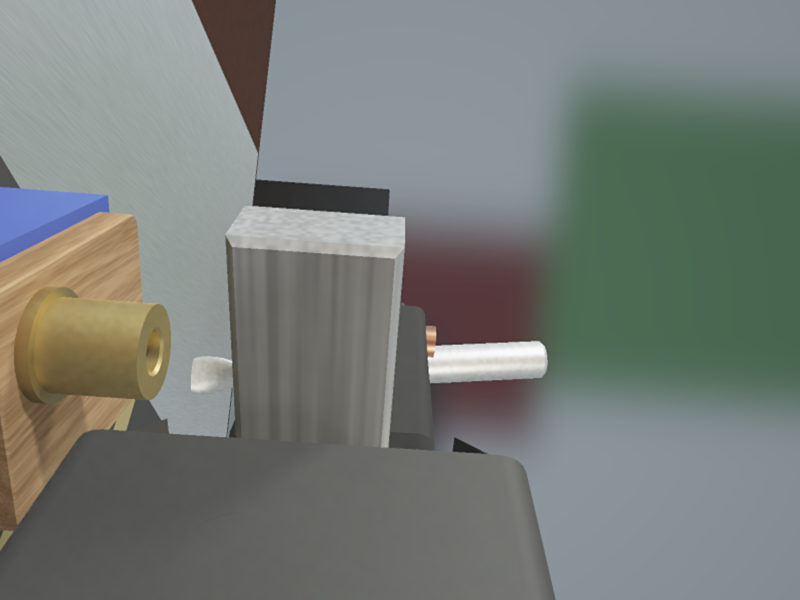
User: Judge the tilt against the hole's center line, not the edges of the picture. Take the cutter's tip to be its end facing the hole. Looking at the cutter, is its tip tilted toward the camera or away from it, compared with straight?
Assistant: toward
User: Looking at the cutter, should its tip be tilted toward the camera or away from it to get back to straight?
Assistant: away
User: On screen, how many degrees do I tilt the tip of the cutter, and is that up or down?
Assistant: 7°, up
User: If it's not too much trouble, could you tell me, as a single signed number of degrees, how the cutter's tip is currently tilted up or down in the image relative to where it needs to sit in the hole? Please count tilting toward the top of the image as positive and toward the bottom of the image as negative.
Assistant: -7°
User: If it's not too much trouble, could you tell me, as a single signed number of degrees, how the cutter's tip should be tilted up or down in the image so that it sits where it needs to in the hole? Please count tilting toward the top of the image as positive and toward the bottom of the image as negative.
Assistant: +7°
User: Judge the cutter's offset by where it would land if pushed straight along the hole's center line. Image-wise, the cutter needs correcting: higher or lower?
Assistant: Higher
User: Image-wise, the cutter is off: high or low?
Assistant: Low
